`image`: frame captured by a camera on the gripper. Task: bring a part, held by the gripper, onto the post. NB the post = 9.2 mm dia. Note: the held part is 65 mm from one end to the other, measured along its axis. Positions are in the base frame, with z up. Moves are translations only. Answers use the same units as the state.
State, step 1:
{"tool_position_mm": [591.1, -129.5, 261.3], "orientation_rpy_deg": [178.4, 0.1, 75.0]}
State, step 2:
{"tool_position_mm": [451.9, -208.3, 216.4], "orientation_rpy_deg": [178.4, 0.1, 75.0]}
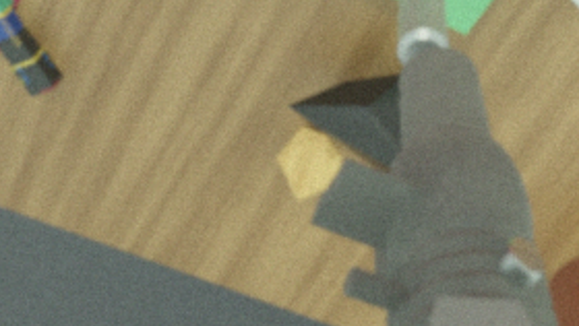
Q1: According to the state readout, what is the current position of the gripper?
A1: [451.9, -208.3, 216.4]
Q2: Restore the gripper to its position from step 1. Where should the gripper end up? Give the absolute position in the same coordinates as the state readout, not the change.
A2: [591.1, -129.5, 261.3]
